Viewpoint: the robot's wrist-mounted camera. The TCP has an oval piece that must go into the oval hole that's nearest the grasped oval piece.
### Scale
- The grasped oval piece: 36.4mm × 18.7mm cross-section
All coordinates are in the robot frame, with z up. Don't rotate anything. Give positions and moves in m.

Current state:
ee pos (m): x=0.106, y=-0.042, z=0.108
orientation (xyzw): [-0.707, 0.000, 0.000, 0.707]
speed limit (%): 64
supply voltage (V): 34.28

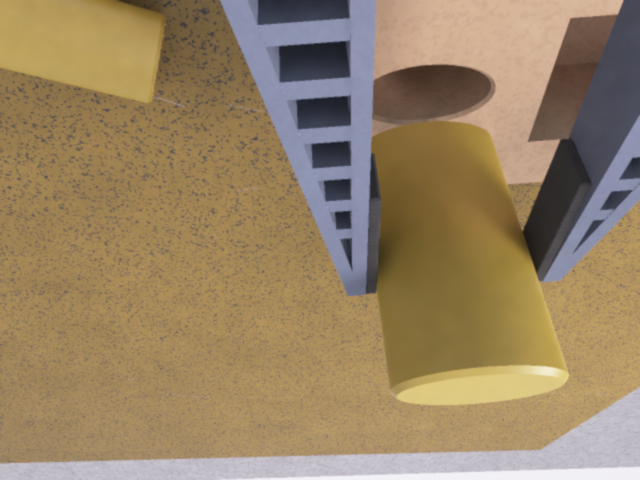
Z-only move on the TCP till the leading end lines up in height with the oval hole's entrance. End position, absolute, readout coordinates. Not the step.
x=0.106, y=-0.042, z=0.096

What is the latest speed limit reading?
64%
